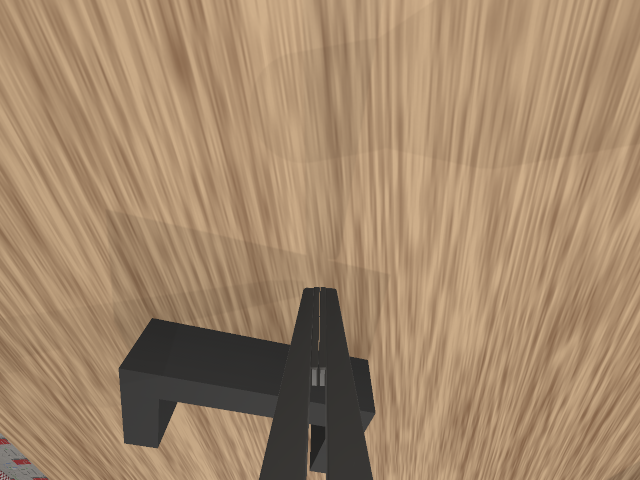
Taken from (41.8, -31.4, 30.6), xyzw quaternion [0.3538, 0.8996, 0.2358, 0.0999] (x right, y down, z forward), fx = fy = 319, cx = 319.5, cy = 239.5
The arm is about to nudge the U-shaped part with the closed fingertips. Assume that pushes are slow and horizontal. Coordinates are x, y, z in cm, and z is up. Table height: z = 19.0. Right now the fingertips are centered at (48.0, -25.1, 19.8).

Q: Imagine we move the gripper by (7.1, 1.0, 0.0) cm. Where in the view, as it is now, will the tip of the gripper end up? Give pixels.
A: (233, 378)

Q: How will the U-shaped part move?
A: It slides, and turns counterclockwise by about 15° (seen from above).

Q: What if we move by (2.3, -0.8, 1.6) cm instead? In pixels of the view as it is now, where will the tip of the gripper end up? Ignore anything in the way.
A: (263, 338)

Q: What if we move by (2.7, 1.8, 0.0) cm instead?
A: (305, 346)

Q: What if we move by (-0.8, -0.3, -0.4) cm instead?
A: (328, 275)

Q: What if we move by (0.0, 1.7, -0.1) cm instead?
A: (345, 314)
